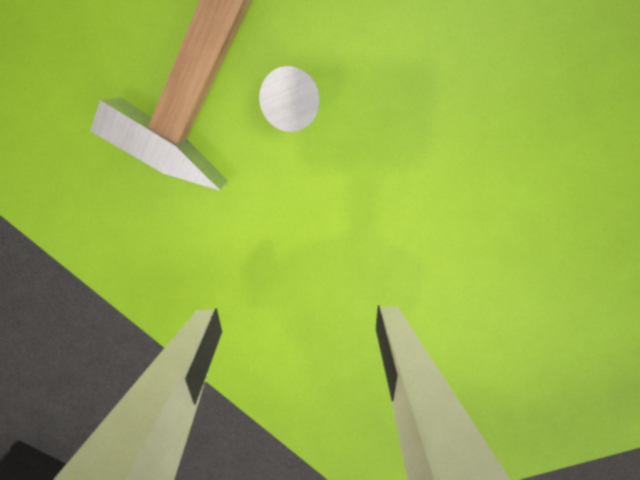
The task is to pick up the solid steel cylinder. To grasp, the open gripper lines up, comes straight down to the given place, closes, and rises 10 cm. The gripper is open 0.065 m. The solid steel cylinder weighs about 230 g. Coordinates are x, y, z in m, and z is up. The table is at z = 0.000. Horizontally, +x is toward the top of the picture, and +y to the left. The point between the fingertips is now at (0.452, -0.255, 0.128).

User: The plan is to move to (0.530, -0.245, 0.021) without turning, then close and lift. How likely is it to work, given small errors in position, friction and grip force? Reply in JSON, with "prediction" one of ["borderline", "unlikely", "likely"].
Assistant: {"prediction": "likely"}
